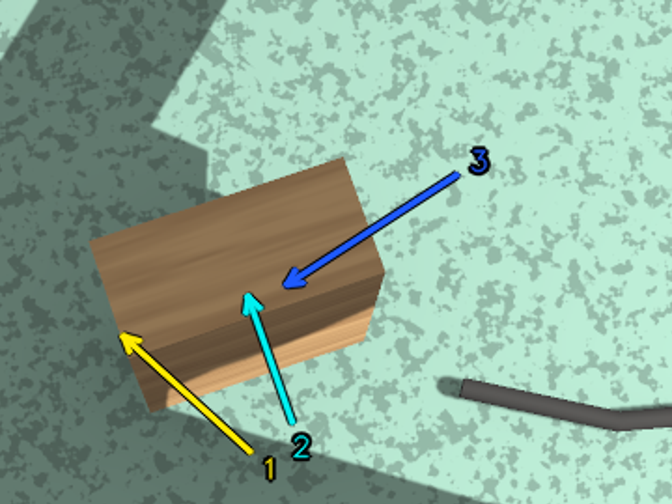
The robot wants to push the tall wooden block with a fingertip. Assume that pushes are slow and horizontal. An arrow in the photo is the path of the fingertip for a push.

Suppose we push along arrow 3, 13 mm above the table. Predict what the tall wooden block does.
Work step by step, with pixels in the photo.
The push goes from (456, 175) to (286, 284).
In the photo, it goes mostly left.
The center of mass is at (238, 295). Projected to the push's height, it's at (239, 315).
The push's line passes through the center of mass.
Pushing left, through the center of mass, slides it with almost no turn.
Answer: It slides along with almost no turn.
